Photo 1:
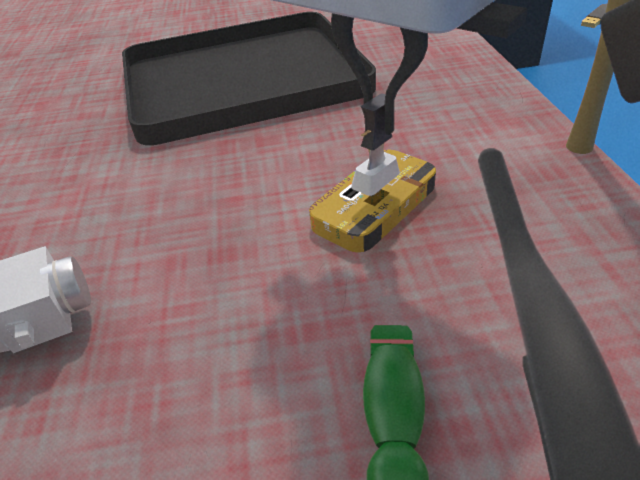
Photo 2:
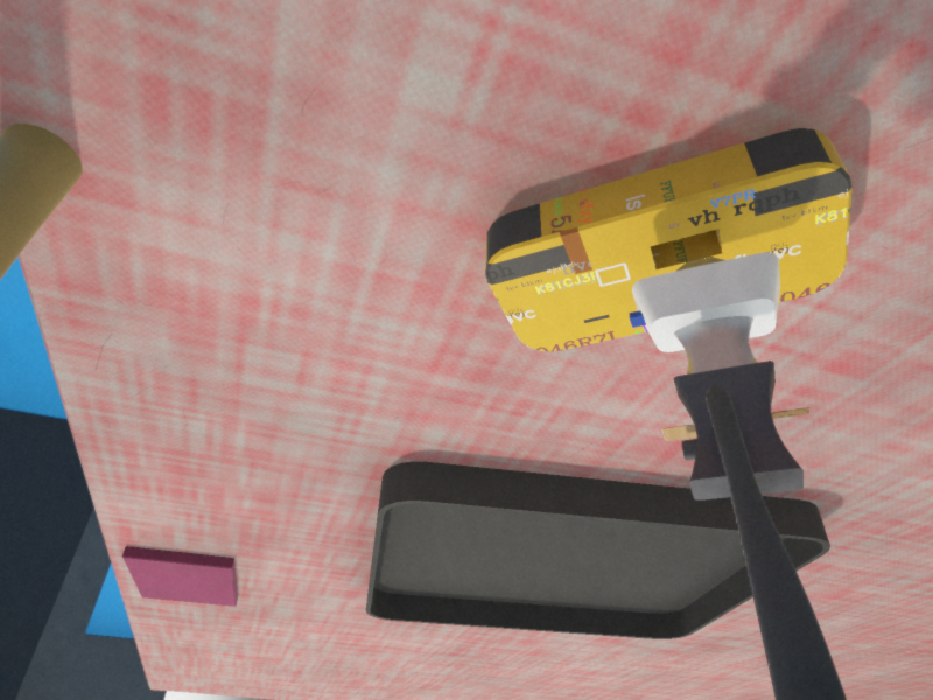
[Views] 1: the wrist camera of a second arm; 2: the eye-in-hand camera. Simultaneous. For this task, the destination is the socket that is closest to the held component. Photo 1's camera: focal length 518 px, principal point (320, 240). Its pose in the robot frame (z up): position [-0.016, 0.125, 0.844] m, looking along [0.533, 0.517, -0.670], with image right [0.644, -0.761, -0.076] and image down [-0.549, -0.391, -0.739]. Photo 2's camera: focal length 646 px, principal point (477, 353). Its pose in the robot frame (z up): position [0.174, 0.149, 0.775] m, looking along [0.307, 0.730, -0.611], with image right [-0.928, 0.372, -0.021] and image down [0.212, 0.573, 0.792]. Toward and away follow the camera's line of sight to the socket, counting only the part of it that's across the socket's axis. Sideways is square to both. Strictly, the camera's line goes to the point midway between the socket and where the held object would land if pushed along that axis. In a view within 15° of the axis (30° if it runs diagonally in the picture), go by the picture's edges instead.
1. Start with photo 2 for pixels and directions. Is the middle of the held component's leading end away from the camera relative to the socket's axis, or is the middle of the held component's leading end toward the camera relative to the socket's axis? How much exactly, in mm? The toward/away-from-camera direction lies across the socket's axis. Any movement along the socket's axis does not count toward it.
0.5 mm toward
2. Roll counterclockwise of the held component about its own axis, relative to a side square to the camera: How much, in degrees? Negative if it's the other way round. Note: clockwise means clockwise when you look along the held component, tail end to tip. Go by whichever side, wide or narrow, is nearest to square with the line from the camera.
-1.1
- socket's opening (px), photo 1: (376, 196)
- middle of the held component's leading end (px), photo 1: (375, 191)
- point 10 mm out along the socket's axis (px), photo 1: (376, 182)
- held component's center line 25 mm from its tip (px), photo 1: (376, 151)
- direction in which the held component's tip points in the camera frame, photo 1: [0.05, 0.76, 0.65]
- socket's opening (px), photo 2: (686, 250)
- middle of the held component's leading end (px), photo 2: (699, 263)
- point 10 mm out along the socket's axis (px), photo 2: (694, 282)
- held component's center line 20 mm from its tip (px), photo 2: (714, 335)
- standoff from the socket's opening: 5.3 mm
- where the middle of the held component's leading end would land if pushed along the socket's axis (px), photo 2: (695, 246)
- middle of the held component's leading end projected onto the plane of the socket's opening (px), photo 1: (375, 199)
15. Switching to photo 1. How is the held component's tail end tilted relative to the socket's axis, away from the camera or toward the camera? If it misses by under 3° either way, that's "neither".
neither
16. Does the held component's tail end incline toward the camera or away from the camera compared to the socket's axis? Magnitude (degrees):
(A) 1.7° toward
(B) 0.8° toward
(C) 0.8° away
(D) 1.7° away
D
